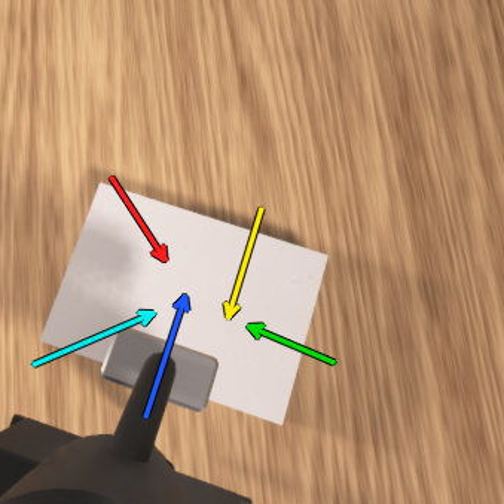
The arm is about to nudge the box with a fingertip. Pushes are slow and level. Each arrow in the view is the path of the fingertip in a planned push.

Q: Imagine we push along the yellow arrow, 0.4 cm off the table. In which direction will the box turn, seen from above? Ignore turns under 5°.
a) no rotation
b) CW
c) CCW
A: b
